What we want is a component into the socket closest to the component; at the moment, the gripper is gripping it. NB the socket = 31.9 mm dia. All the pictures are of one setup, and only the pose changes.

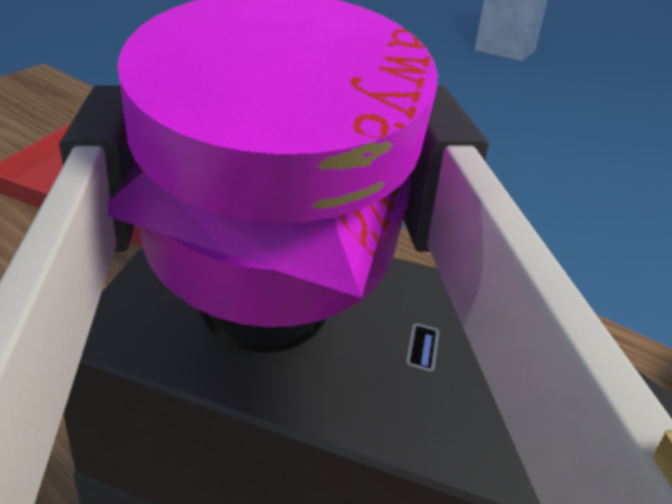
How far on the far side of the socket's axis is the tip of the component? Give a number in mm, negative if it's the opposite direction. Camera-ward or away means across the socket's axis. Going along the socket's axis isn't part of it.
0

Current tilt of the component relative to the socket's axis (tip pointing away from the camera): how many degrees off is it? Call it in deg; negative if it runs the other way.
10

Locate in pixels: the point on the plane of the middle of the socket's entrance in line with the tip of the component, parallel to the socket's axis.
(263, 301)

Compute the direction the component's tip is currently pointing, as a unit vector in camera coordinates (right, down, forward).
[-0.02, 0.80, 0.60]

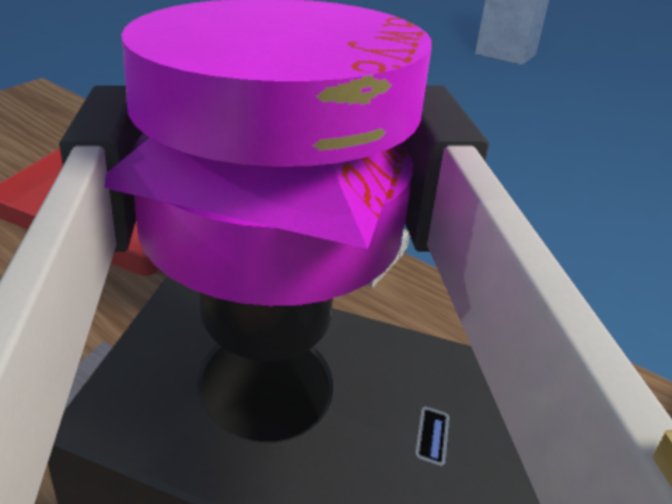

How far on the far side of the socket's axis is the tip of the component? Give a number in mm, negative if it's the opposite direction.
4

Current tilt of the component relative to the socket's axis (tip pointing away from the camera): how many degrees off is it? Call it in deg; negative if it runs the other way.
-3

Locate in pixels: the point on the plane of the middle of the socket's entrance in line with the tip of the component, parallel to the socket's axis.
(264, 365)

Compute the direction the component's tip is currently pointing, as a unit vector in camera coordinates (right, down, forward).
[-0.01, 0.91, 0.41]

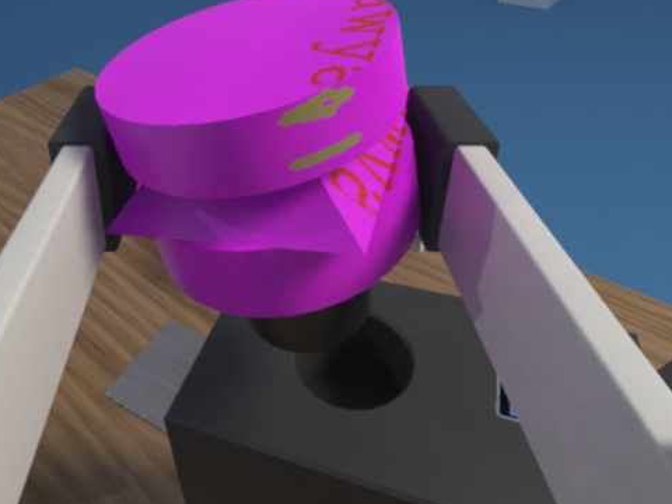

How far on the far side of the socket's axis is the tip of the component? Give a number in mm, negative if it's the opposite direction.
-6

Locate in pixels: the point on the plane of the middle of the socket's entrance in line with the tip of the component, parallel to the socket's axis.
(312, 372)

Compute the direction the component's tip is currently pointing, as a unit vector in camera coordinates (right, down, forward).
[0.24, 0.84, 0.48]

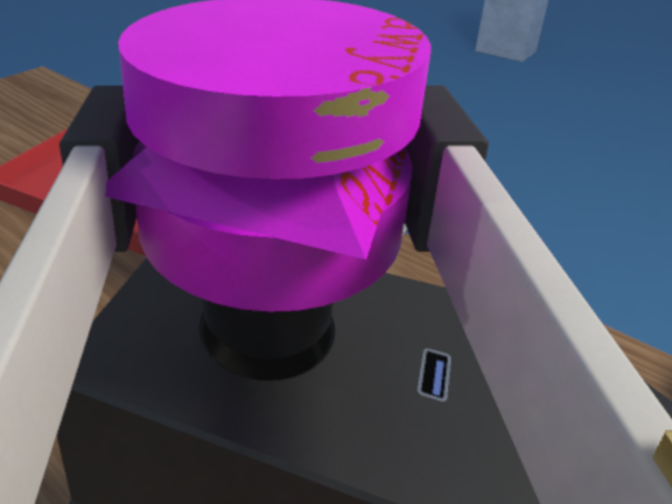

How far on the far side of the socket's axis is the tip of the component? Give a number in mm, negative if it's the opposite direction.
0

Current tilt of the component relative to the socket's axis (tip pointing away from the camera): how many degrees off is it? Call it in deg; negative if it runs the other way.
0

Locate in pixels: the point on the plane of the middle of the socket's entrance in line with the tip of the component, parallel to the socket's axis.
(266, 324)

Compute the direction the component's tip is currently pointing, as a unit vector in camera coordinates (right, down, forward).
[0.00, 0.89, 0.46]

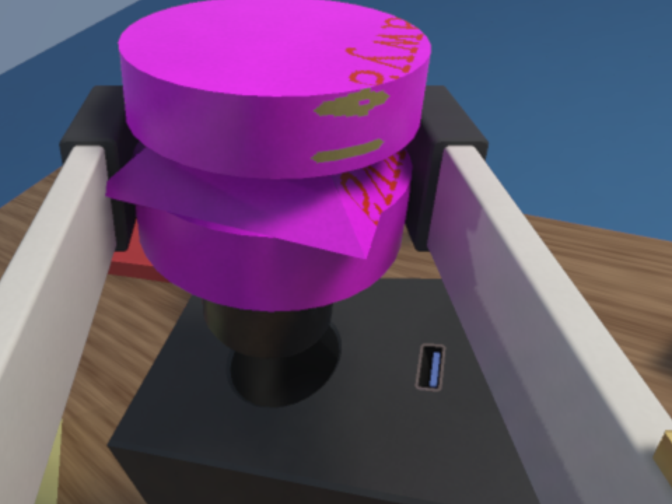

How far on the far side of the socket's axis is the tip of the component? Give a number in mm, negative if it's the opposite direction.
-10

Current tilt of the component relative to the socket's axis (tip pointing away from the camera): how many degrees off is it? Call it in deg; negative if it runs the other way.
5

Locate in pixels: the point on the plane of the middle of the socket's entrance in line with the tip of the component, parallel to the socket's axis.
(297, 379)

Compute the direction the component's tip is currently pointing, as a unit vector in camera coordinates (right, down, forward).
[0.00, 0.89, 0.46]

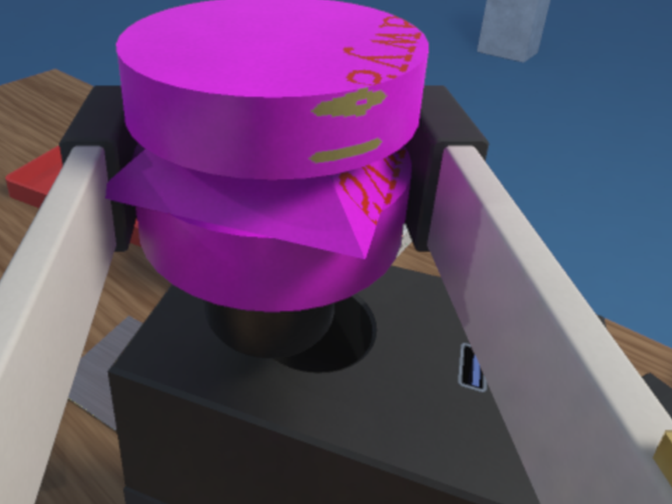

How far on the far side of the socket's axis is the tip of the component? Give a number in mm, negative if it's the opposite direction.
-8

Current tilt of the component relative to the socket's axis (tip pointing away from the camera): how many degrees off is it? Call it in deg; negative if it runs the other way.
0

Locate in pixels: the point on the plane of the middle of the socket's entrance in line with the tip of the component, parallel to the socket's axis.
(268, 341)

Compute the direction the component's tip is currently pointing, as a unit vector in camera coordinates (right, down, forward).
[0.01, 0.89, 0.46]

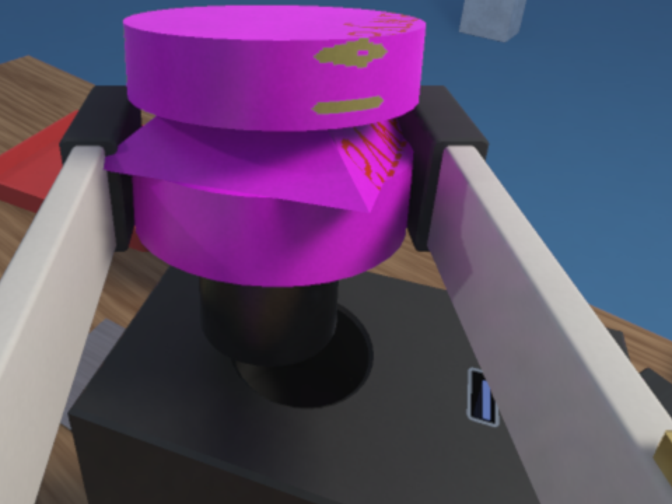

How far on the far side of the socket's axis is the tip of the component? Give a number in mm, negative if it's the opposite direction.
1

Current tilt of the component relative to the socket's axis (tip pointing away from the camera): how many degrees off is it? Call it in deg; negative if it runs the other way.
-12

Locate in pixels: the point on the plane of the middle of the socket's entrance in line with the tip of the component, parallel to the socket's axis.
(267, 340)

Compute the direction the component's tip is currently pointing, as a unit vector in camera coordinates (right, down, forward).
[0.00, 0.96, 0.29]

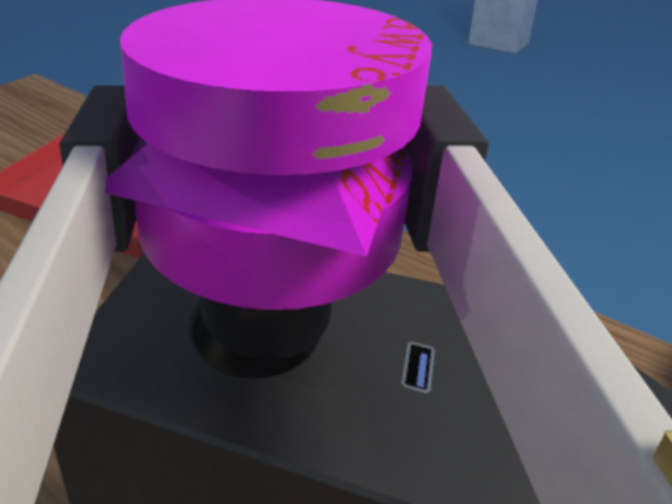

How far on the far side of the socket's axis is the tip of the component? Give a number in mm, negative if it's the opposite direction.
-3

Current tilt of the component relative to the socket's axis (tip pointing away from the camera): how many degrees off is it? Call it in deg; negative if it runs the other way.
-1

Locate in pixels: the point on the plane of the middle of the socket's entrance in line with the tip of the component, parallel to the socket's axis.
(266, 331)

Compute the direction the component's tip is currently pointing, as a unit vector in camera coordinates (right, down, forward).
[-0.01, 0.90, 0.44]
